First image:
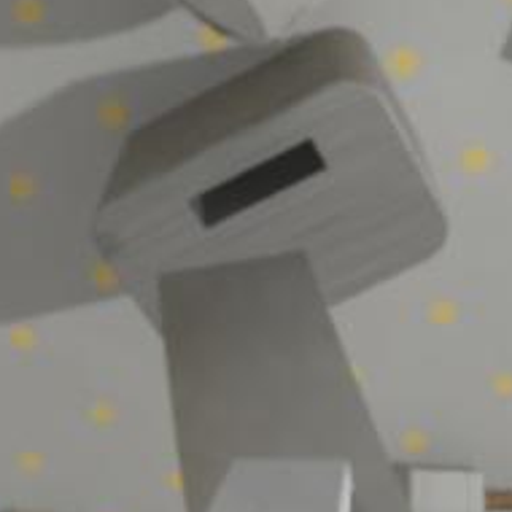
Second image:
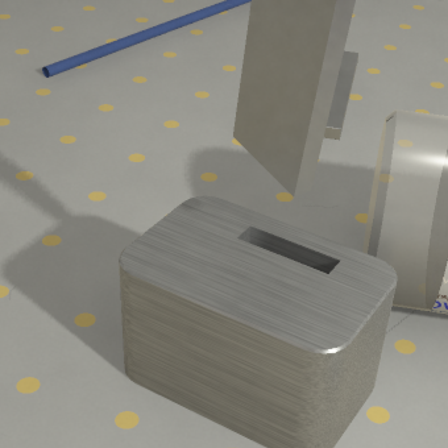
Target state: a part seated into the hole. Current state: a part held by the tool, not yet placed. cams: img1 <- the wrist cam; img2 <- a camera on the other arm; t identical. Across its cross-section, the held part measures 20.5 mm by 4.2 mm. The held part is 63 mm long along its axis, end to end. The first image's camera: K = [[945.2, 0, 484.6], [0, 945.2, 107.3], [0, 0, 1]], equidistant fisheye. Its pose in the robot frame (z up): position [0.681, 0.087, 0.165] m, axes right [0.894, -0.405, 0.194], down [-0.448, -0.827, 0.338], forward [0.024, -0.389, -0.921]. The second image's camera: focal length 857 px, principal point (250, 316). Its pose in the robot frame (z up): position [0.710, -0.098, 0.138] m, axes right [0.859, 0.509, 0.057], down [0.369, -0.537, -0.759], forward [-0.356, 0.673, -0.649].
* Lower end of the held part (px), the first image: (232, 274)
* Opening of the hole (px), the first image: (256, 184)
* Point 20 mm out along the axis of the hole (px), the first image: (253, 245)
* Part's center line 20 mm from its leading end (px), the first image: (253, 358)
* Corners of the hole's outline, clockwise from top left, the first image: (186, 200), (310, 137), (328, 167), (205, 229)
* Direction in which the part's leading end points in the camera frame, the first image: [-0.35, -0.35, 0.87]
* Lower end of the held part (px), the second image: (270, 163)
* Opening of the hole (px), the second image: (288, 249)
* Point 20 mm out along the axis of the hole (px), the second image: (297, 166)
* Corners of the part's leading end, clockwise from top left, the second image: (232, 137), (249, 131), (311, 191), (293, 197)
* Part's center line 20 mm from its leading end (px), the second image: (287, 75)
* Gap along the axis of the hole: 20.2 mm
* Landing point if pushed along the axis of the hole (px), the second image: (264, 247)
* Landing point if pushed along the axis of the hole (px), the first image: (238, 209)
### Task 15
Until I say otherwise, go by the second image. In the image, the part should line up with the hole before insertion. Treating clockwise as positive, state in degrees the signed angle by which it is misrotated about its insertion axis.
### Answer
+23°
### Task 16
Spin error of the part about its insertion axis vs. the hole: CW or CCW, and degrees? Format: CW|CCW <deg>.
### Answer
CW 23
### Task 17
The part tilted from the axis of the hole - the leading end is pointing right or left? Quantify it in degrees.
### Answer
5° left
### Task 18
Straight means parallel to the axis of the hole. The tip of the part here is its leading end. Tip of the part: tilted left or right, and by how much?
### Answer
Left by 5°
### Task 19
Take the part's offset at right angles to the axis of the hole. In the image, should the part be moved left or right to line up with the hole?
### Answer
Right
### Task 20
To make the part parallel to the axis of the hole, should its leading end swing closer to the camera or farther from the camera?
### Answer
Closer
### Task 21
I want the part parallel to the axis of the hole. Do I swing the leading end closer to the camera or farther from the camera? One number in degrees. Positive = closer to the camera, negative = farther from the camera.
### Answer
8
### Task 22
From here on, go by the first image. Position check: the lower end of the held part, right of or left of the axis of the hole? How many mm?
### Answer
2.5 mm left
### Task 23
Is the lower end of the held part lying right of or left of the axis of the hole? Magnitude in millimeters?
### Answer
2.5 mm left
